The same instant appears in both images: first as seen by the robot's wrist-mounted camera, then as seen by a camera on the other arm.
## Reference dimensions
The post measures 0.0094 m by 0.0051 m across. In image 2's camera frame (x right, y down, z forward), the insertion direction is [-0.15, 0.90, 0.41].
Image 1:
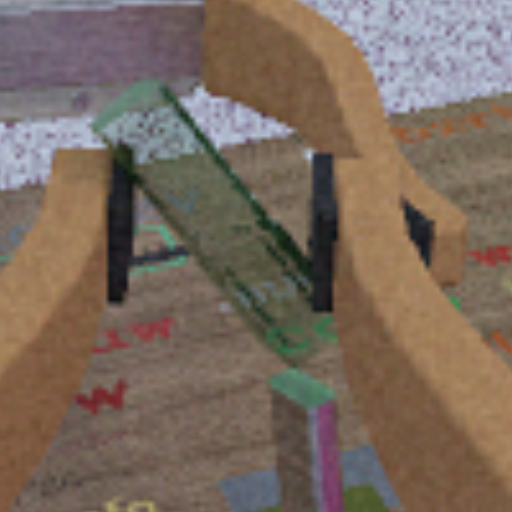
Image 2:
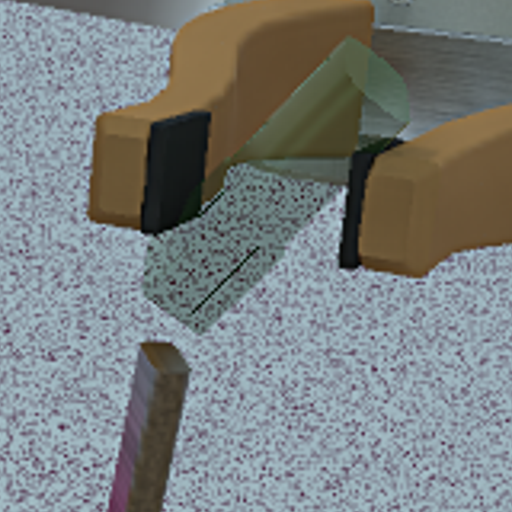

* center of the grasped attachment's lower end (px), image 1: (305, 330)
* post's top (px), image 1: (302, 388)
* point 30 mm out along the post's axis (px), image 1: (283, 169)
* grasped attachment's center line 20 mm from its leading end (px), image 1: (210, 210)
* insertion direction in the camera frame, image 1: [0.10, 0.95, 0.28]
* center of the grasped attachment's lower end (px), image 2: (174, 286)
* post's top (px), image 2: (165, 357)
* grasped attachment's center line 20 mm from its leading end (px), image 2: (281, 177)
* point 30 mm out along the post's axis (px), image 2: (211, 127)
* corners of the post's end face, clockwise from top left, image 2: (136, 340), (174, 342), (194, 374), (155, 372)
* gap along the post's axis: 8.9 mm
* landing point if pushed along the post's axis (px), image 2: (161, 351)
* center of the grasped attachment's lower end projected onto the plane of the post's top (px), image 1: (310, 393)
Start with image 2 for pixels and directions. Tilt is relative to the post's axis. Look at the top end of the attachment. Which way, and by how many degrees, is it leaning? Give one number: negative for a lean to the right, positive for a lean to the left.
-29°
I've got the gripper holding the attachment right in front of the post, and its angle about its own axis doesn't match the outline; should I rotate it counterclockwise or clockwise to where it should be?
Rotate it 14° counterclockwise.
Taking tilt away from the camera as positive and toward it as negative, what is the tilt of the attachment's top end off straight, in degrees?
-10°
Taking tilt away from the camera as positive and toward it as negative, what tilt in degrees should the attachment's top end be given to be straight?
+10°
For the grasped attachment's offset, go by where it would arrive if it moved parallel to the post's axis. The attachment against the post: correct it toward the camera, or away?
toward the camera
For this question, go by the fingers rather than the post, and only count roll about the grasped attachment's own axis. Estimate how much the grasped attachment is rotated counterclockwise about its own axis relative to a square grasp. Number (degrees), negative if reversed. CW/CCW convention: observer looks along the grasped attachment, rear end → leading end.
+24
